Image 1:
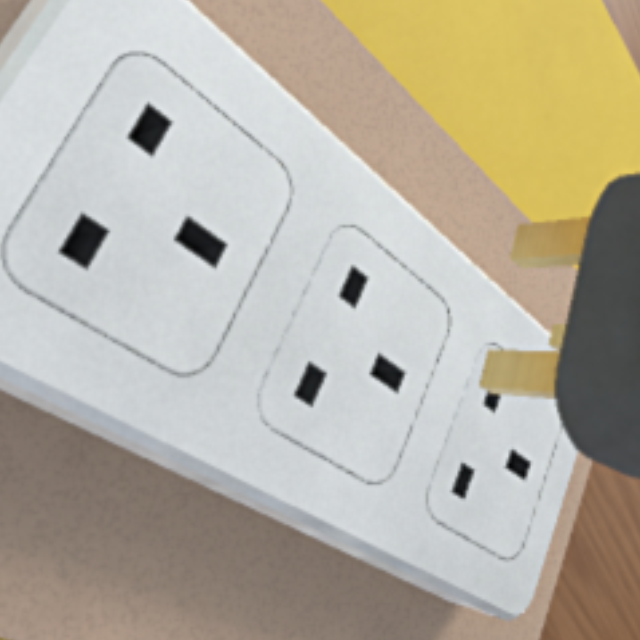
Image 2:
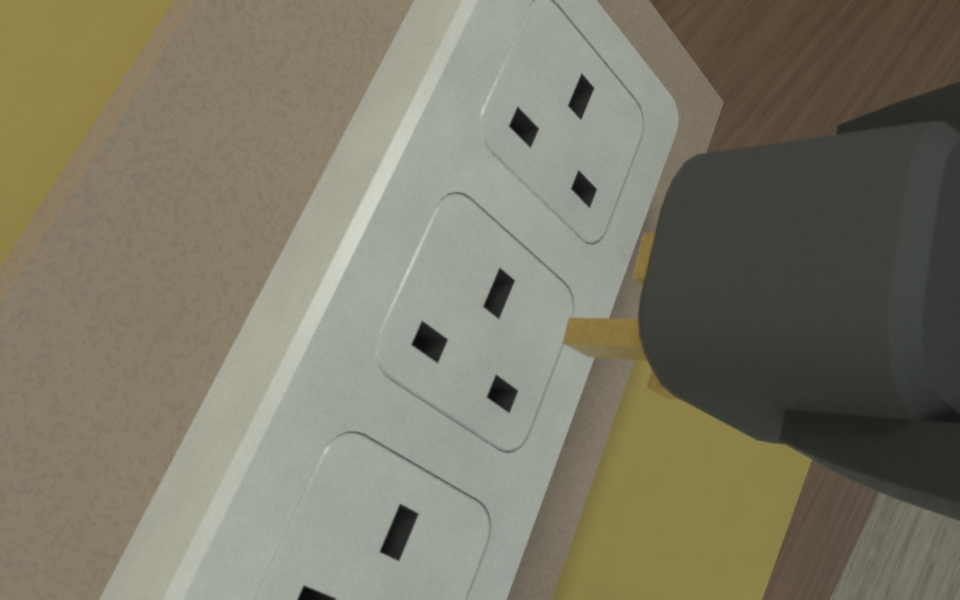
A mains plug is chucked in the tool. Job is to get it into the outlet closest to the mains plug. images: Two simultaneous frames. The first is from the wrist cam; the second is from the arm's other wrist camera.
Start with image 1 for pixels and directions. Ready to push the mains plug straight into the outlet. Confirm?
Not yet. Twist the mains plug 9.1° clockwise, as seen from its tail end. Shift the mains plug 6 mm toward the bottom of the picture and 4 mm nearer to the camera. Then guide it straight in.

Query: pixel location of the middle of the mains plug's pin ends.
(536, 327)

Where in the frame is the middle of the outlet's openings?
(364, 356)

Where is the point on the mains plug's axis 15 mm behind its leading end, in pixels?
(612, 328)

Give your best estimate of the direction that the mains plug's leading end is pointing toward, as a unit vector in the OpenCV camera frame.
[-0.69, 0.00, 0.72]

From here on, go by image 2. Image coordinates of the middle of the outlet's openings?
(485, 326)

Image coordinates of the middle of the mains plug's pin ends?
(632, 304)

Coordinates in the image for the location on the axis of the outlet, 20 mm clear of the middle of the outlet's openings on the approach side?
(561, 328)

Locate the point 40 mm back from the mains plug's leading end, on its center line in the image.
(888, 305)

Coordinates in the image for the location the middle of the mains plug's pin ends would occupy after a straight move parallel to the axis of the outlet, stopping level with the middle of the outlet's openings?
(462, 303)

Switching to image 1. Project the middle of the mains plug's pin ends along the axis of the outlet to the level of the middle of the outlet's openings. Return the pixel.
(380, 326)
